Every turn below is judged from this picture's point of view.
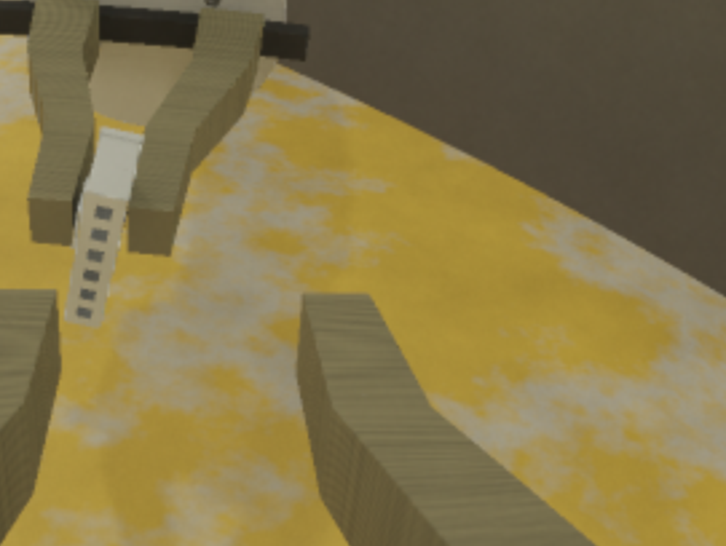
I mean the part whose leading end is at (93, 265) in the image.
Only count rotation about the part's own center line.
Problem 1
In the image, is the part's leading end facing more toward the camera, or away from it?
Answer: toward
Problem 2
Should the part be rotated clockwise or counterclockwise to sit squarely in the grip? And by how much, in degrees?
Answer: counterclockwise, 9°
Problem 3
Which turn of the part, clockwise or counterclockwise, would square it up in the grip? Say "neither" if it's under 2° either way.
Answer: counterclockwise
